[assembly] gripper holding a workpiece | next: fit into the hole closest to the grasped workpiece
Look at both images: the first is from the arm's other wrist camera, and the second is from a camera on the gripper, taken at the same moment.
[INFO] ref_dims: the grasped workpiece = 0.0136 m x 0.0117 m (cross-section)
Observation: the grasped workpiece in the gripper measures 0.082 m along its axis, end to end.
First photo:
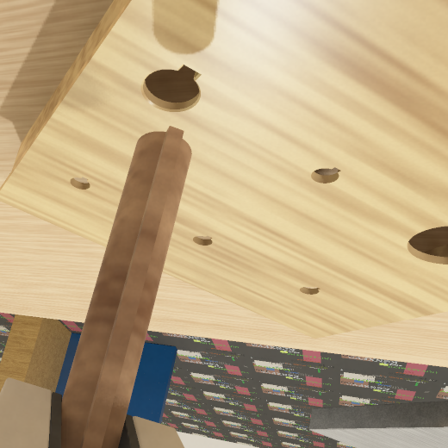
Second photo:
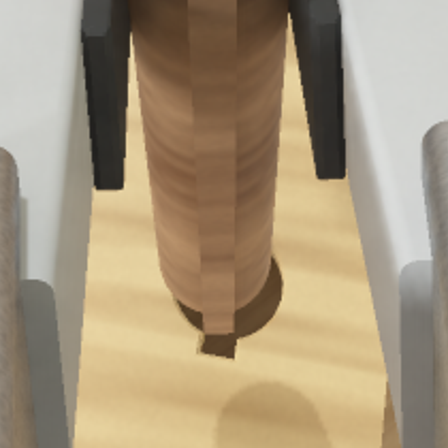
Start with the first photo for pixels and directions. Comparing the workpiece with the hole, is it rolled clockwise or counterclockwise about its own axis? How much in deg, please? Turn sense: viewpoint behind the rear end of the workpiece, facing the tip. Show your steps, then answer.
Across its tip, its midline runs from (137, 141) to (189, 160)
Matched to the hole, that would run from (140, 137) to (186, 163)
So it's rolled about 13° counterclockwise
Final answer: counterclockwise, 13 deg

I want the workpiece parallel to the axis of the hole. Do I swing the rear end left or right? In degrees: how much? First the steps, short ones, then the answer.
Tip at (163, 150)
50 mm back along its center line: (103, 373)
If it were straight, that would be at (105, 377)
The difference has a component of 3.5 px left
At about 5.47 px/mm, that's 3.5 / 5.47 = 0.6 mm
Its rear end leans asin(0.6 / 50) = 1° that way, so its tip points right
Final answer: right, 1 deg

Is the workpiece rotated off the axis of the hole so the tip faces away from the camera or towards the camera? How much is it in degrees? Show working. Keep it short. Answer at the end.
Tip at (163, 150)
50 mm back along its center line: (103, 373)
If it were straight, that would be at (105, 377)
The difference has a component of 2.8 px towards the camera
At about 1.21 px/mm, that's 2.8 / 1.21 = 2.3 mm
Its rear end leans asin(2.3 / 50) = 3° that way, so its tip points away from the camera
Final answer: away, 3 deg

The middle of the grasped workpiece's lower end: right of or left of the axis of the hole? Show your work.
Tip at (163, 150), hole at (170, 91)
Gap along the axis ≈ 17.0 mm
Pushed straight in, it lands at (180, 84)
Its miss has a component of 8.1 px right
Scale that way ≈ 4.58 px/mm
Offset = 8.1 / 4.58 = 1.8 mm
Final answer: right

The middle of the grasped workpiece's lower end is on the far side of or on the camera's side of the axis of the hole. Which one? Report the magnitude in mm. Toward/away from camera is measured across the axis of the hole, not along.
camera's side, 2.8 mm

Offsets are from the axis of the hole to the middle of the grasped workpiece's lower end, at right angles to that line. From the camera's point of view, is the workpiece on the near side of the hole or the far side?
The near side.
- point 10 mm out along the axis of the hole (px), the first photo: (160, 129)
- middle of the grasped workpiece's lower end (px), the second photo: (214, 255)
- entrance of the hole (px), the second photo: (228, 280)
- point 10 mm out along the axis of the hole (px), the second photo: (226, 249)
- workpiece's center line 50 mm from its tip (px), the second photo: (209, 52)
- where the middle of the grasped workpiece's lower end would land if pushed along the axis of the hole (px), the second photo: (219, 309)

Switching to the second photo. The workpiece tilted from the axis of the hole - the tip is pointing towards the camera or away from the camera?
away

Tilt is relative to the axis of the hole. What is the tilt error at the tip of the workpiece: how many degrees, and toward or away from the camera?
3° away from the camera

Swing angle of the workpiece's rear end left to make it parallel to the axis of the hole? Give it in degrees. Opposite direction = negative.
1

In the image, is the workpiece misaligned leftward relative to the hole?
Yes

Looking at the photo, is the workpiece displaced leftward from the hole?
Yes
